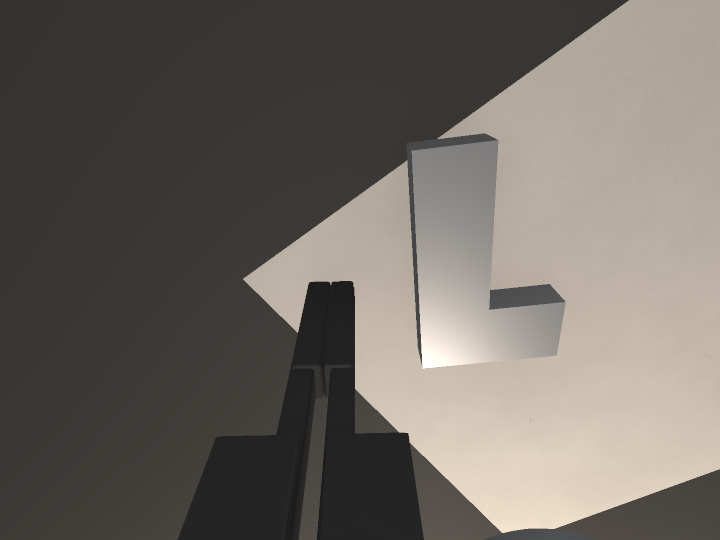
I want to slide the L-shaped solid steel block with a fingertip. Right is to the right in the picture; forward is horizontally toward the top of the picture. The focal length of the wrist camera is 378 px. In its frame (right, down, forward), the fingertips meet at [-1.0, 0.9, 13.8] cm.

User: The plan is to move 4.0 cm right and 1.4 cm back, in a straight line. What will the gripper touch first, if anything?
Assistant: The L-shaped solid steel block
